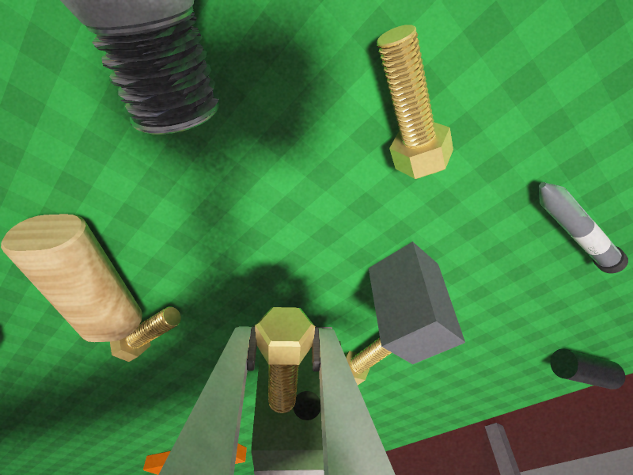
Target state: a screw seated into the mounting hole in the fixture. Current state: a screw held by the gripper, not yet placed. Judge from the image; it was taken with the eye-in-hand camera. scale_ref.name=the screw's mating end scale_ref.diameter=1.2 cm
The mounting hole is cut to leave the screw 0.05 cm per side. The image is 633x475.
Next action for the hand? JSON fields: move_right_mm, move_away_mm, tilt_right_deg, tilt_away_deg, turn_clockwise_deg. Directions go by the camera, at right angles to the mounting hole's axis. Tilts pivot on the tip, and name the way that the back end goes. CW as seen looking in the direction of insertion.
{"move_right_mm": 11.1, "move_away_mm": 3.0, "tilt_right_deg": 0, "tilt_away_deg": -11, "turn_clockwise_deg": 0}
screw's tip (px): (282, 400)
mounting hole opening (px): (307, 405)
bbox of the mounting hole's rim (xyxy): [292, 391, 321, 420]
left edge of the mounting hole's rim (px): (292, 404)
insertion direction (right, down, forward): [-0.08, 0.71, 0.70]
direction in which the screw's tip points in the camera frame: [-0.08, 0.83, 0.55]
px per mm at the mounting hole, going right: 2.2
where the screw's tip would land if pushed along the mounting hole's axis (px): (281, 410)
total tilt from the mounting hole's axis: 11°
